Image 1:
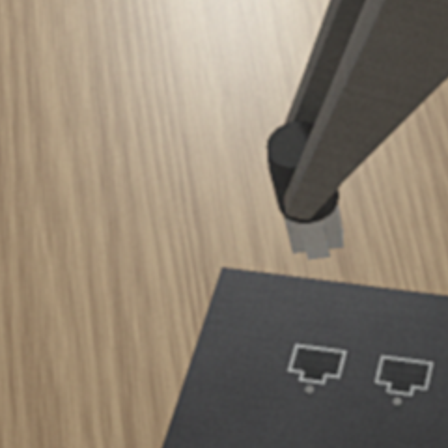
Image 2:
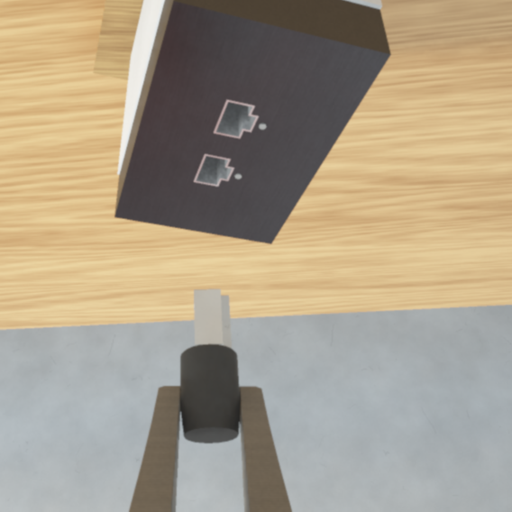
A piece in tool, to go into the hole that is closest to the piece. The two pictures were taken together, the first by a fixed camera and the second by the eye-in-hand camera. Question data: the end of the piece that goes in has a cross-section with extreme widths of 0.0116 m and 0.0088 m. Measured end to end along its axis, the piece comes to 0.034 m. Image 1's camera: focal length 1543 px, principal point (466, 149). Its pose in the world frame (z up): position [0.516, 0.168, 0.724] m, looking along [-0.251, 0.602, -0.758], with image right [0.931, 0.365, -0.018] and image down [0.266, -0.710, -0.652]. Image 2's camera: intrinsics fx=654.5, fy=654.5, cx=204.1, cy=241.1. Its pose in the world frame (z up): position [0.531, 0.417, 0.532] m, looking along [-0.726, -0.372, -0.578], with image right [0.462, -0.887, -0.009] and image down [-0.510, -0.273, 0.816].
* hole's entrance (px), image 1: (317, 361)
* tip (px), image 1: (318, 239)
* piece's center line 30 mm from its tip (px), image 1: (298, 157)
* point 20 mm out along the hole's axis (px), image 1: (309, 315)
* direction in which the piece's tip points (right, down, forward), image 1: [0.06, 0.62, 0.78]
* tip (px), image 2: (207, 299)
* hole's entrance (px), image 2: (211, 170)
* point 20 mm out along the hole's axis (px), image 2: (211, 223)
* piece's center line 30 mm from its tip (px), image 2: (210, 416)
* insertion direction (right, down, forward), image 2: [0.01, -0.82, 0.58]
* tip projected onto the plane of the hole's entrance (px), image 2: (208, 160)
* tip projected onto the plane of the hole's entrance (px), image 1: (335, 355)

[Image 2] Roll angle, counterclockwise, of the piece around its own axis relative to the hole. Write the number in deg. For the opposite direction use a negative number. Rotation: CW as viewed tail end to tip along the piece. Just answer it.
16

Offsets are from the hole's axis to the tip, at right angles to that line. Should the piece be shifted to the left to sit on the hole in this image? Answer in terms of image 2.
No

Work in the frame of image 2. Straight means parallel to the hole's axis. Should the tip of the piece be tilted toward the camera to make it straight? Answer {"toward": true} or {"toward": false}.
{"toward": false}

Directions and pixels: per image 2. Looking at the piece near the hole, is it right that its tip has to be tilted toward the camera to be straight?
No

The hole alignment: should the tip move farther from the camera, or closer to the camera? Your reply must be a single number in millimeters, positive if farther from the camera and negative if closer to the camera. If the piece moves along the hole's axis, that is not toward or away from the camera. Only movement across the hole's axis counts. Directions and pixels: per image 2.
4.5

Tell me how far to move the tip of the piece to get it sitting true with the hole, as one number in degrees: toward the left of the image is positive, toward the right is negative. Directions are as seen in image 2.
-2°

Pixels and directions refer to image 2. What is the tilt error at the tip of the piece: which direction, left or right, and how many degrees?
Left, 2°

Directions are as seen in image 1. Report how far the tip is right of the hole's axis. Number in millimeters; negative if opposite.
4.6

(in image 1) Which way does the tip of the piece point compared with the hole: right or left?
Right
